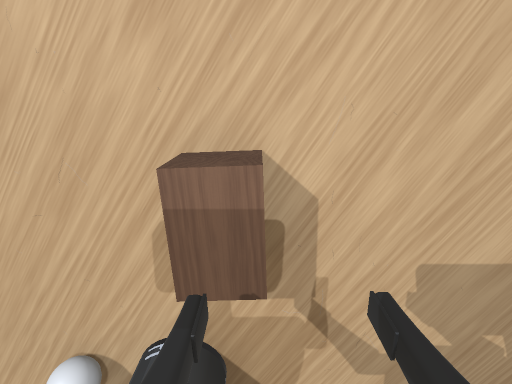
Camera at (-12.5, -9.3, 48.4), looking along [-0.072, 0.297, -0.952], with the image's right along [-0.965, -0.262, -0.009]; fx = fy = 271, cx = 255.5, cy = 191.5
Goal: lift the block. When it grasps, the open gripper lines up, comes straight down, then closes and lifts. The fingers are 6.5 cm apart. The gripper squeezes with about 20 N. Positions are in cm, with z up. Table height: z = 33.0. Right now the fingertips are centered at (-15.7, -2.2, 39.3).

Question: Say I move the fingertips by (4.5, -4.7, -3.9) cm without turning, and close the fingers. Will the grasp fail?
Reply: Yes.

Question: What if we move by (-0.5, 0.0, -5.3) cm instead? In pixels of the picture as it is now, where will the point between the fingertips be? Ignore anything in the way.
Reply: (286, 243)

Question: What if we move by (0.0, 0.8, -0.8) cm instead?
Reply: (280, 306)

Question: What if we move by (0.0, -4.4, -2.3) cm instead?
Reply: (311, 187)

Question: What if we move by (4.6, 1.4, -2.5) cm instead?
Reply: (186, 270)

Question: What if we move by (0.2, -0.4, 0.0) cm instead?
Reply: (286, 296)

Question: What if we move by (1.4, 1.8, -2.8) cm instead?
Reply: (245, 287)

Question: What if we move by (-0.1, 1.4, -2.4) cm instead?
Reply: (276, 293)
